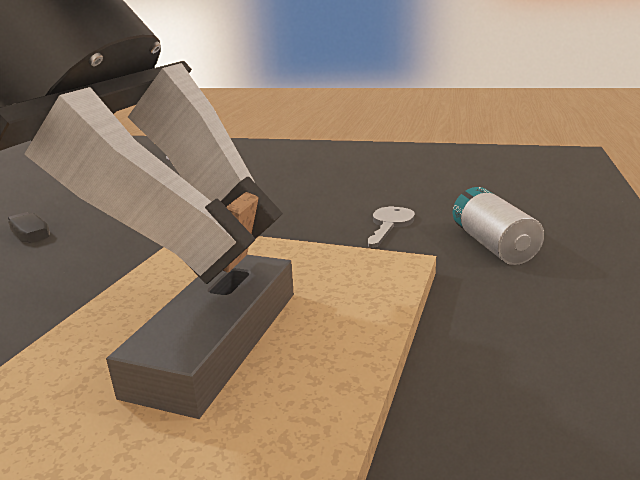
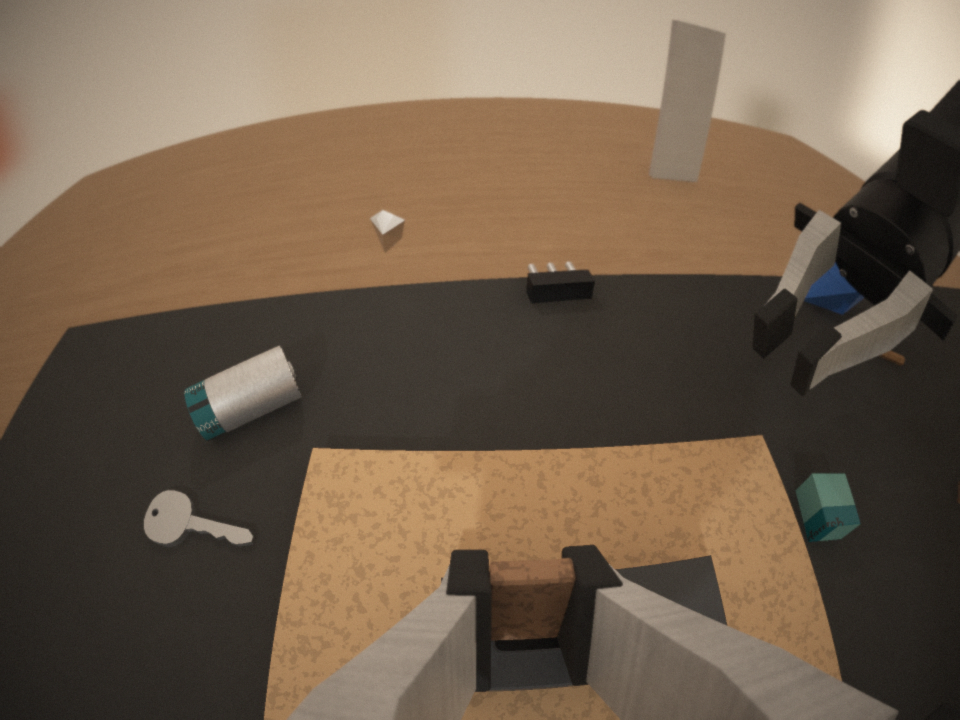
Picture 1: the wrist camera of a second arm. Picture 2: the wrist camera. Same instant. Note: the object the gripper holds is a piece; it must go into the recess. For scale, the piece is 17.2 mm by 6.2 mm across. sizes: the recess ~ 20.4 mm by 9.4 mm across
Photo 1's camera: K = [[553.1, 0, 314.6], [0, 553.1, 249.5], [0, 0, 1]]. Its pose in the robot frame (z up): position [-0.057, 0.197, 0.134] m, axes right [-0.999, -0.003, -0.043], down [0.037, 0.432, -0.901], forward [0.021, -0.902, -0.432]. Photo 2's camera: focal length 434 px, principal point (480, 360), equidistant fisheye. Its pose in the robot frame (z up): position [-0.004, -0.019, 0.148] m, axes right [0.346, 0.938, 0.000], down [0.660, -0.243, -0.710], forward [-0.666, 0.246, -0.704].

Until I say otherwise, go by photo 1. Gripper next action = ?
Swing the piece's upper end 14 degrees left and 9 degrees farther from the camera, pivoting on its lower end. Shift the piece 1.7 mm left and 3.1 mm closer to the camera. Then guide it straight in.
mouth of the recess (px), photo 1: (229, 281)
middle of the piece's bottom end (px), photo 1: (231, 261)
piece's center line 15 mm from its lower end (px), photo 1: (237, 230)
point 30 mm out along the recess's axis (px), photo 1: (221, 212)
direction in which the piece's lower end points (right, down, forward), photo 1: [-0.23, 0.83, 0.51]
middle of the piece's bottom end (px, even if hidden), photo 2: (522, 629)
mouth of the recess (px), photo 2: (533, 633)
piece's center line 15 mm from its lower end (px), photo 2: (527, 601)
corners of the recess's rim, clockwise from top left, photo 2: (494, 618), (569, 614), (572, 646), (495, 651)
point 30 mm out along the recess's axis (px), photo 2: (549, 610)
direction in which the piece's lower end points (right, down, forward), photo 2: [0.00, 0.88, 0.47]
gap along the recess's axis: 7.1 mm
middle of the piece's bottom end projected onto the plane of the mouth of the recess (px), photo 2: (520, 634)
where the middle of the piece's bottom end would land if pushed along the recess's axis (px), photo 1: (233, 277)

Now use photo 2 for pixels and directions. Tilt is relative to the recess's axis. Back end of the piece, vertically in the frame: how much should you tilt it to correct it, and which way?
17°, down

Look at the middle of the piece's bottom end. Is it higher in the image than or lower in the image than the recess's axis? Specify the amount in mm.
0.2 mm lower
